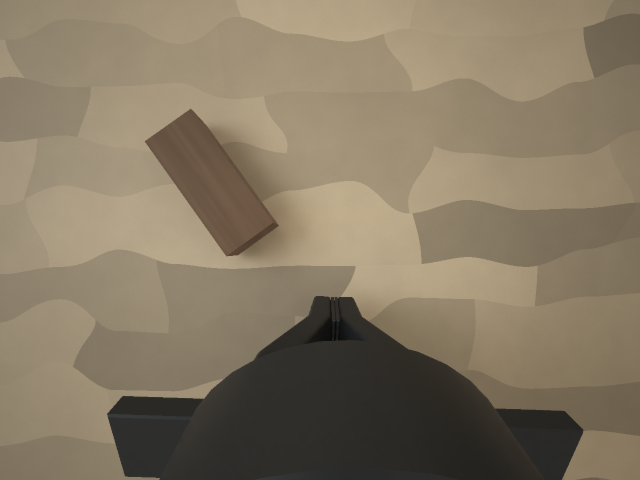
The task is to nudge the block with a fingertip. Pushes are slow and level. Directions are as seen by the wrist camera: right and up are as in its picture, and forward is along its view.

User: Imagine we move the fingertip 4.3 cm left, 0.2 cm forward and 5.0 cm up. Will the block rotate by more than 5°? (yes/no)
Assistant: no
